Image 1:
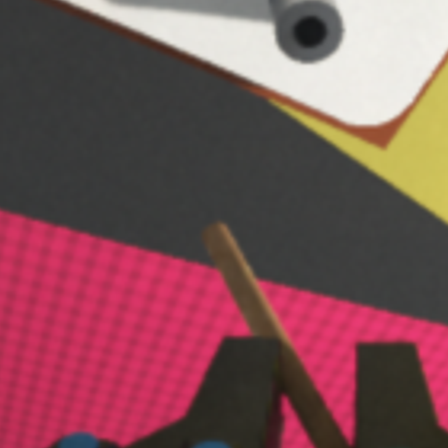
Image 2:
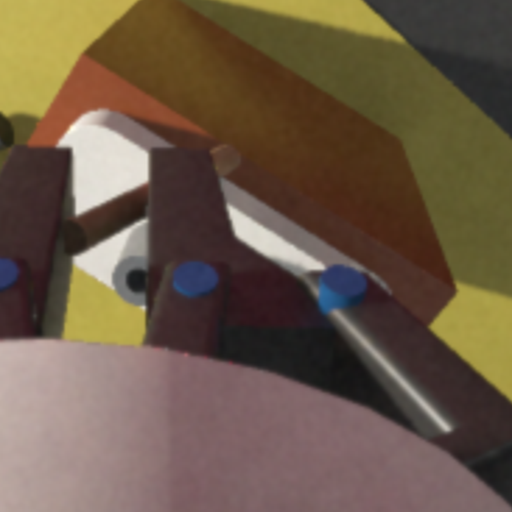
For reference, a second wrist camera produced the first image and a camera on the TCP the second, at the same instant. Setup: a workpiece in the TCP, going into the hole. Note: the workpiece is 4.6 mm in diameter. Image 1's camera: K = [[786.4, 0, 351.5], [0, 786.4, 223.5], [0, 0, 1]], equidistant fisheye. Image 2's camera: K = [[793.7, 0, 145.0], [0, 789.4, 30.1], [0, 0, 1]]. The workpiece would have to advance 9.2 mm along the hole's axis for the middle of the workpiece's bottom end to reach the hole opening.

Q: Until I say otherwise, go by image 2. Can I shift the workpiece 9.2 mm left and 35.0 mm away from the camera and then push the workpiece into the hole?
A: No. Swing the workpiece's tail end 20° right and 2° away from the camera, pivoting on its tip. Then make that move, and guide it straight in.
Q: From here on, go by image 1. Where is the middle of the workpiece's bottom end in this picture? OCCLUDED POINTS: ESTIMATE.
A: (214, 233)
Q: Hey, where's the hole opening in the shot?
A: (309, 32)
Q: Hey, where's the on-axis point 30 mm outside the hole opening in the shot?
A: (334, 128)
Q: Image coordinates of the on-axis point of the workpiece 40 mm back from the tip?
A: (316, 419)
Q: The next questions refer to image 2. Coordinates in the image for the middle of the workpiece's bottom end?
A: (228, 157)
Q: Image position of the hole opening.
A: (138, 281)
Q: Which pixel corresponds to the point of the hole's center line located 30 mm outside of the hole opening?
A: (104, 375)
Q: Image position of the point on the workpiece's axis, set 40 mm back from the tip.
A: (108, 219)
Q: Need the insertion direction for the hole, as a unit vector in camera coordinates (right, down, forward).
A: [0.18, -0.21, 0.96]
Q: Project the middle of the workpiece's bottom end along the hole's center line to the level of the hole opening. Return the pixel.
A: (232, 139)
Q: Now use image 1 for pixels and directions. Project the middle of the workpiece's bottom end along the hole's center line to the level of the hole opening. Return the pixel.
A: (213, 201)
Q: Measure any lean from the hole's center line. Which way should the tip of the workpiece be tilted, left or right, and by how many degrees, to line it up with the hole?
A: Right, 19 degrees
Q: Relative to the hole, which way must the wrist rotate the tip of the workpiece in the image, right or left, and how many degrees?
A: Right, 19 degrees
